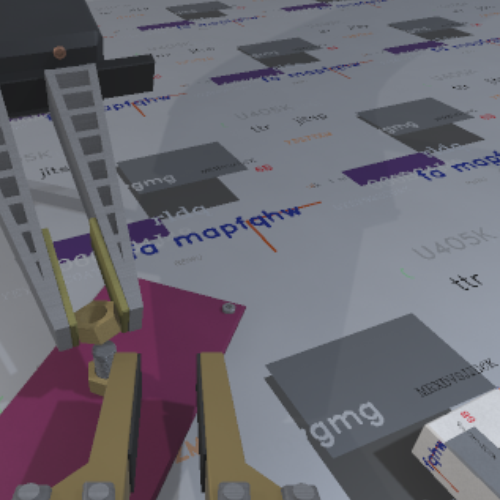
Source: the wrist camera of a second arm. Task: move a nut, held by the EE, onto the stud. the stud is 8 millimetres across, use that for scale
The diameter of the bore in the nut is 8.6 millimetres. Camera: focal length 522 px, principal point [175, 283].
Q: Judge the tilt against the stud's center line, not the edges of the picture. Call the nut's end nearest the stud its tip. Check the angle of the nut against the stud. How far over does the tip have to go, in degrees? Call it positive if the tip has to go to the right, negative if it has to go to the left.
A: -12.4°
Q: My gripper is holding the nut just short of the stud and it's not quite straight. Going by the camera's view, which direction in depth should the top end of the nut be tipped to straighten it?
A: Toward the camera
